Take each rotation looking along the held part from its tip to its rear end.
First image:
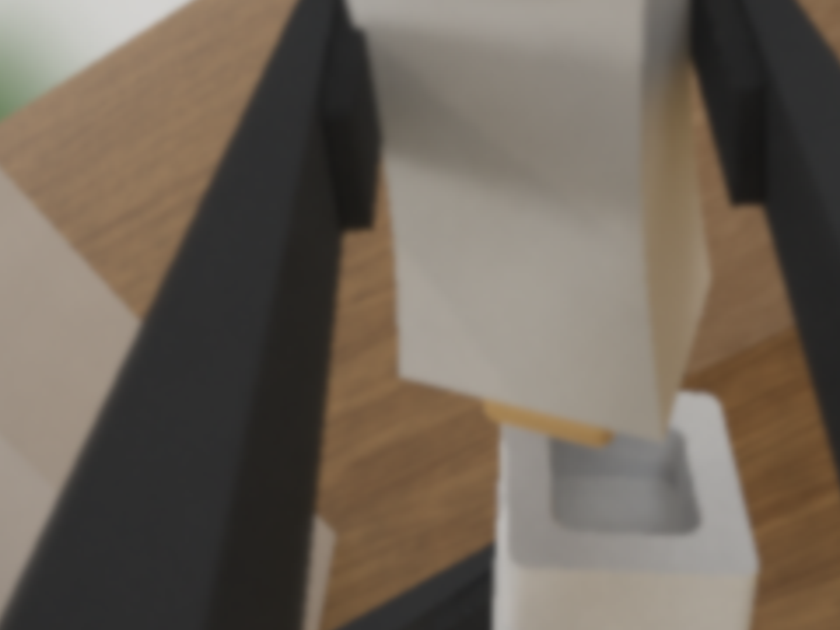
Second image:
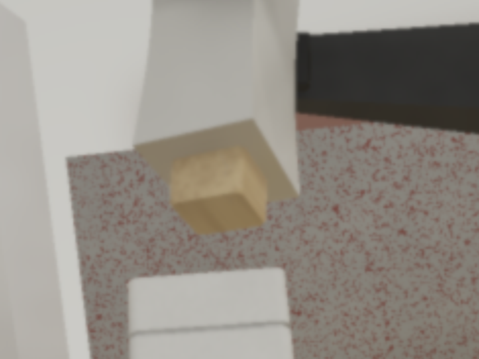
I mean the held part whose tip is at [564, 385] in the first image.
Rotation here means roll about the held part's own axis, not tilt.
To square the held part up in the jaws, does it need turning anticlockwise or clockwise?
Clockwise

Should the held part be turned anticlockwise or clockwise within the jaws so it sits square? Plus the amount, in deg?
20.8° clockwise
